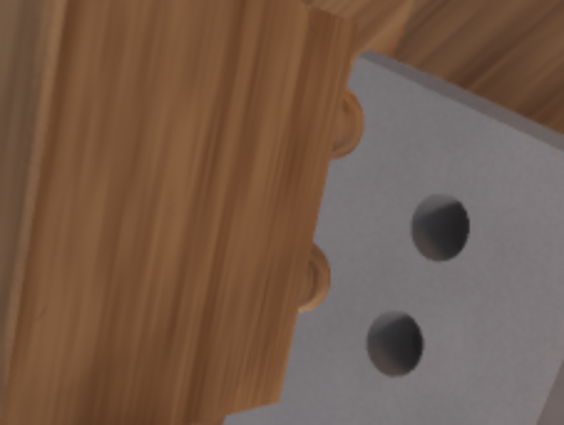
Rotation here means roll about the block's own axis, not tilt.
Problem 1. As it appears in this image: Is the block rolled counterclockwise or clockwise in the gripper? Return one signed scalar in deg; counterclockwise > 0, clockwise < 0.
-16.5

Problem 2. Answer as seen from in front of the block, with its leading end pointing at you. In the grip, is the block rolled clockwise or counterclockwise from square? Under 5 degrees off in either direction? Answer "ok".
counterclockwise

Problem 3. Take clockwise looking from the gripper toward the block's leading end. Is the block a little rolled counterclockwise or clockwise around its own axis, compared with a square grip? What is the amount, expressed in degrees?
clockwise, 16.5 degrees

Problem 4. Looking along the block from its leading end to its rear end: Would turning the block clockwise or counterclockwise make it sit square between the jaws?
clockwise
